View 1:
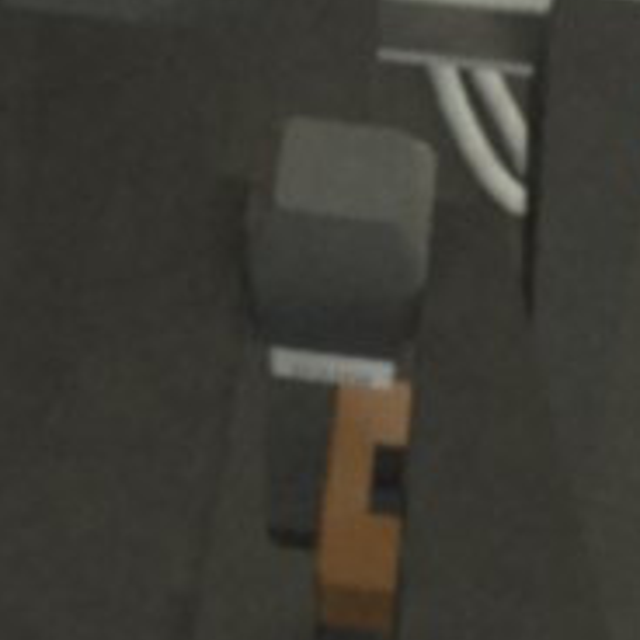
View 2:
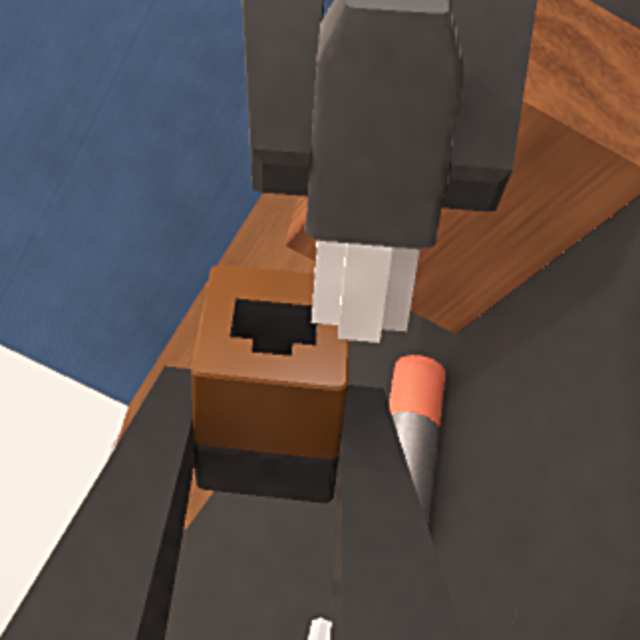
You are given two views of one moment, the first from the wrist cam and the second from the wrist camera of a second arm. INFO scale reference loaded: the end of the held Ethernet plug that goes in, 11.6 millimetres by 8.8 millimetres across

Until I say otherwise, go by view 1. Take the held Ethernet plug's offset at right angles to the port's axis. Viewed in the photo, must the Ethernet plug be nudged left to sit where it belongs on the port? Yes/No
No
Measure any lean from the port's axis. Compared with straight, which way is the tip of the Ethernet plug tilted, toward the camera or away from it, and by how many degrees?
Away from the camera, 4°
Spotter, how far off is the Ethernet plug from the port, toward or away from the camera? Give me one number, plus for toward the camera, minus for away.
-8 mm
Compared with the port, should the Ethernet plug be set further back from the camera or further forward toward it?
Further forward
